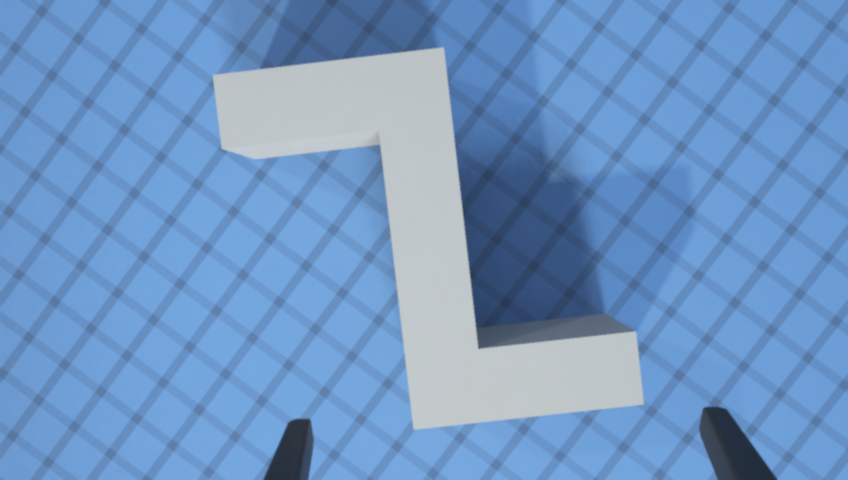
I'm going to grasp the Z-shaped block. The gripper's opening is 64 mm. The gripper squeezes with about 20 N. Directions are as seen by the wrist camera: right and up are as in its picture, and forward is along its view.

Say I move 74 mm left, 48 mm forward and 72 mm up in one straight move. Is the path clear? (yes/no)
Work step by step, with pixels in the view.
Path of the gripper's tip: (505, 424) to (155, 56)
Height above the table: 92 mm to 43 mm
Nothing is in the way.
Answer: yes

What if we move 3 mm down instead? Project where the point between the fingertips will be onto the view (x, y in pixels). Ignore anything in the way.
(506, 440)

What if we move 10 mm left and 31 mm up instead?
(446, 233)
